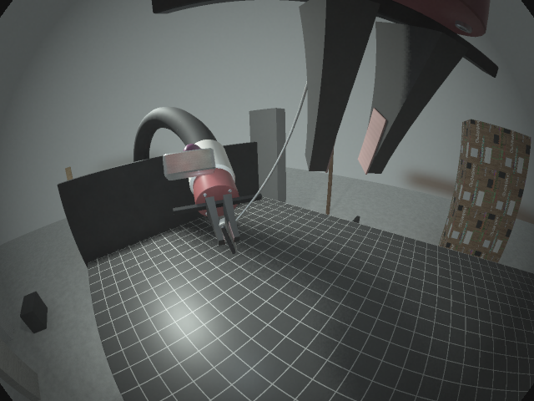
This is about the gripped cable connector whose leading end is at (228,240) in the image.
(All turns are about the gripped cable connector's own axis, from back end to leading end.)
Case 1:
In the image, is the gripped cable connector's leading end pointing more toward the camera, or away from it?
Toward
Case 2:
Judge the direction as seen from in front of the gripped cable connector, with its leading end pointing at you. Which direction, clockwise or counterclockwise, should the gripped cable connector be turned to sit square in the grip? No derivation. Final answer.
Clockwise
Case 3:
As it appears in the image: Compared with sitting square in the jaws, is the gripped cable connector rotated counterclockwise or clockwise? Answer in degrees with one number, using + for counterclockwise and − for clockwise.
13.3
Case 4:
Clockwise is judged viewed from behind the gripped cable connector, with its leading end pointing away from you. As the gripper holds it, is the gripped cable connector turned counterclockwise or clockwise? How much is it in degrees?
Clockwise, 13.3°
